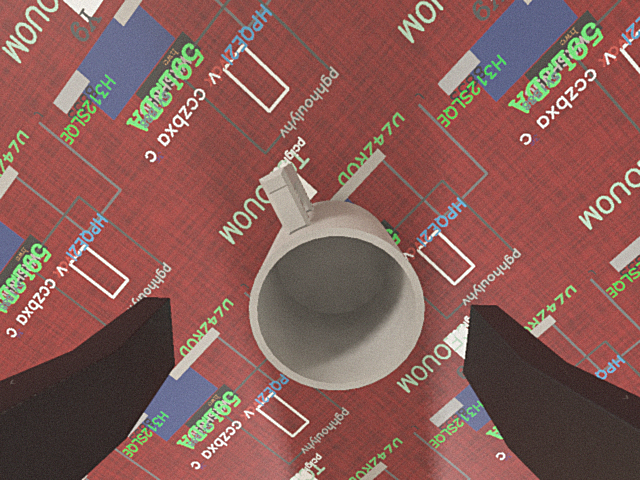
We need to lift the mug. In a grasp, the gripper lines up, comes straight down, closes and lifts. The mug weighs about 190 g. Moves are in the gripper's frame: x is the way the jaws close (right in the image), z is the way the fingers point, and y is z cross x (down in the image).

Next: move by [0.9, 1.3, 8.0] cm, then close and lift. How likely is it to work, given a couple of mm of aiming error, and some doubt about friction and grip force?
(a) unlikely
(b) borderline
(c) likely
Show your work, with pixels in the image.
Open fingertips: [252, 281] and [423, 285]
Their height above the table: 5.6 cm
Way in: clear.
The fingers overlap it by 2.4 cm from their tips.
Width at the pads: 7.6 cm
Once gripped, the pads press on it head-on.
Weight: about 190 g
Center of mass: [329, 268], 0.3 cm horizontally from the middle of where it's gripped
The pads can hold that.
Answer: c
